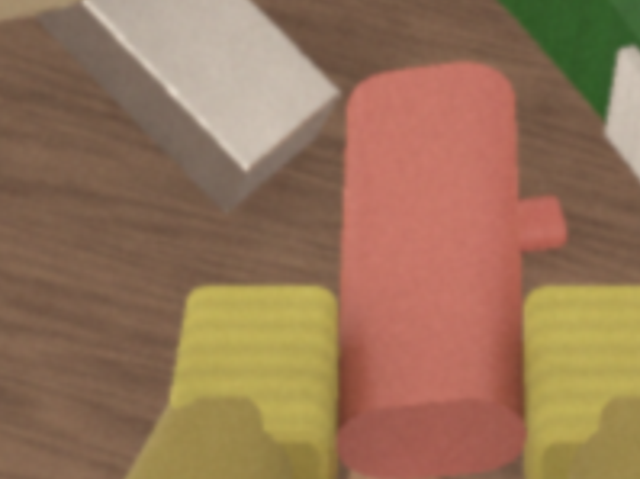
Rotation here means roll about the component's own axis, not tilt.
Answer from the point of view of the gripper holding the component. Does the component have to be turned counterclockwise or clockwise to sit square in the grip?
Clockwise

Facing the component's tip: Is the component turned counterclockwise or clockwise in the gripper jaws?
Clockwise
